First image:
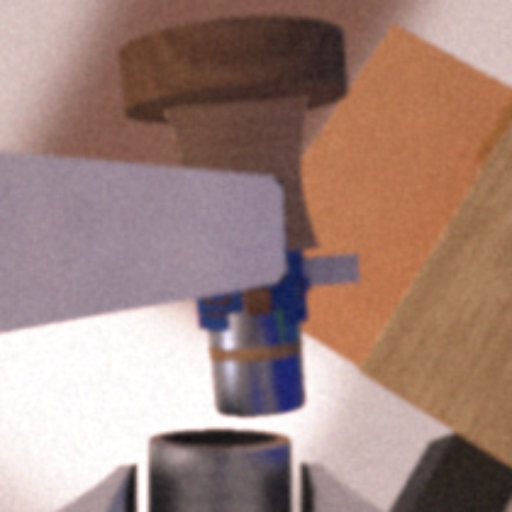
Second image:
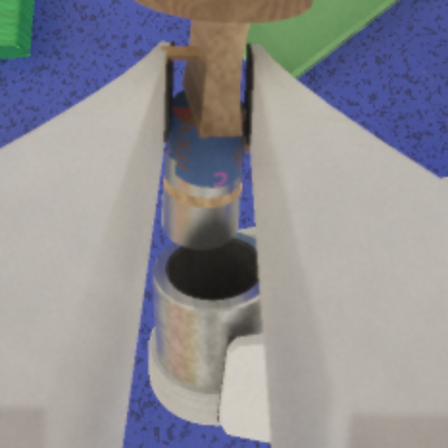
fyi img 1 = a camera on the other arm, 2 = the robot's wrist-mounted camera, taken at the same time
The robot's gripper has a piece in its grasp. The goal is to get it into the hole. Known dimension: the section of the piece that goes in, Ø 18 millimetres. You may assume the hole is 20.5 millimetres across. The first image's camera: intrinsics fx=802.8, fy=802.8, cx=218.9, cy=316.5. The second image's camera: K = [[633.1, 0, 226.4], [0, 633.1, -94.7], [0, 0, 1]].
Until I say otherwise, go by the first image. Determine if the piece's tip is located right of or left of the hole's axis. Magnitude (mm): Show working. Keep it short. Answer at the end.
Tip at (260, 408), hole at (219, 437)
Gap along the axis ≈ 5.1 mm
Pushed straight in, it lands at (260, 435)
Its miss has a component of 40.9 px right
Scale that way ≈ 5.3 px/mm
Offset = 40.9 / 5.3 = 7.7 mm
So: Right, 7.7 mm
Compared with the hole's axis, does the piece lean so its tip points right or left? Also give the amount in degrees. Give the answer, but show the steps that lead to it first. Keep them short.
Tip at (260, 408)
50 mm back along its center line: (238, 142)
If it were straight, that would be at (260, 145)
The difference has a component of 22.2 px left
At about 5.35 px/mm, that's 22.2 / 5.35 = 4.1 mm
Its back end leans asin(4.1 / 50) = 5° that way, so its tip points right
So: Right, 5°
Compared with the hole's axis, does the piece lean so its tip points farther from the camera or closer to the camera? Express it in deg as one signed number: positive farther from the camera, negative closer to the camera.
+5
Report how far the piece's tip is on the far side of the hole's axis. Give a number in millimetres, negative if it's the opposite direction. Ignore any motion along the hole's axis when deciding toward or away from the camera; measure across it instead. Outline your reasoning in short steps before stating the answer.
The first image: tip at (260, 408), hole at (219, 437)
The second image: tip at (199, 224), hole at (215, 265)
Let g be the gap along the axis, d the offset away from the first image's camera, and s the offset to the right in the first image
s ≈ 7.7 mm
In the first image it looks 5.4 mm out along the axis: 0.99 g + 0.15 d = 5.4
In the second image it looks -3.4 mm across the axis (right is positive): -0.99 d - 0.11 s = -3.4
Solving: g = 5.1 mm, d = 2.6 mm
So: +2.6
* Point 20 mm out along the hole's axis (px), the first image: (219, 330)
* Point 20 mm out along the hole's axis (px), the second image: (212, 179)
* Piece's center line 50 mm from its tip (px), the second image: (216, 19)
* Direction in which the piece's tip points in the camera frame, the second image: [-0.08, 0.98, 0.15]
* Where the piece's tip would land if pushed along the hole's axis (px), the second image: (200, 245)
